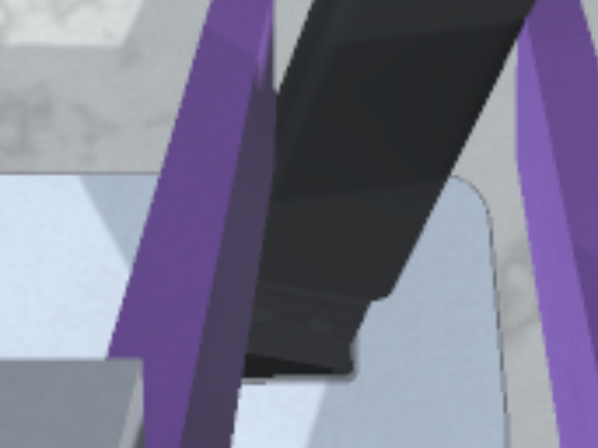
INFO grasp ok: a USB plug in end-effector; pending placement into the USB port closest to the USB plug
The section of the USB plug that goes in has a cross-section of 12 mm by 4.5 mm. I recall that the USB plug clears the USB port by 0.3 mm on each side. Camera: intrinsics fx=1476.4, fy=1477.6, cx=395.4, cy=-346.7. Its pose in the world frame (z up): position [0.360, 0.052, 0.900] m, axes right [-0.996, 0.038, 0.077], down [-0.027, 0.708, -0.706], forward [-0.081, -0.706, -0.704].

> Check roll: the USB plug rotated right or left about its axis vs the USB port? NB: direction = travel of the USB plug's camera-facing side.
left

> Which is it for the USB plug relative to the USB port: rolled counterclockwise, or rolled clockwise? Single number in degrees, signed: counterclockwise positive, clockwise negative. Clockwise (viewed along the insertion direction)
-4.4

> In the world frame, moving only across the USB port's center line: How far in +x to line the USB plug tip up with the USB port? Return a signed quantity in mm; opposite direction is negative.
-0.7

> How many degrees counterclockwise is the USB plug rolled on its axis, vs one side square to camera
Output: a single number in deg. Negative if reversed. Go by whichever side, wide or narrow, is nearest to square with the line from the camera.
17.9

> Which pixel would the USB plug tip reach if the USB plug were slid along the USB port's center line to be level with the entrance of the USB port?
[274, 351]

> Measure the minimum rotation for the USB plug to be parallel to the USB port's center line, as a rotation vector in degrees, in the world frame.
[-12, 13, 0]

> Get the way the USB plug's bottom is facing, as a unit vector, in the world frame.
[0.23, 0.21, -0.95]

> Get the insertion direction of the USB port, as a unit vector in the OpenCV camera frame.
[-0.08, 0.71, 0.70]

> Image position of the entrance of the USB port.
[282, 347]

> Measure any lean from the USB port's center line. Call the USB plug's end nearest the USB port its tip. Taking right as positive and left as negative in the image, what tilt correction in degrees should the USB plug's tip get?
12.8°

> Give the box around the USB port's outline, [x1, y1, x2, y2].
[210, 318, 352, 378]

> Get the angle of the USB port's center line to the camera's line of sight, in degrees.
19.9°

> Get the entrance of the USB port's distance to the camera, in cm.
14.7 cm

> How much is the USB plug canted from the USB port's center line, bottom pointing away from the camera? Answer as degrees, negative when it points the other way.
-12.7

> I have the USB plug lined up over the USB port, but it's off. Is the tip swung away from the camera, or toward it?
Toward the camera.

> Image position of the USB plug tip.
[275, 335]

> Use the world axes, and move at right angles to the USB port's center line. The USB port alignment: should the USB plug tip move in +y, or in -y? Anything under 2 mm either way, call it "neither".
neither

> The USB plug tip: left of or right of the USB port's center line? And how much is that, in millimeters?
left, 0.7 mm
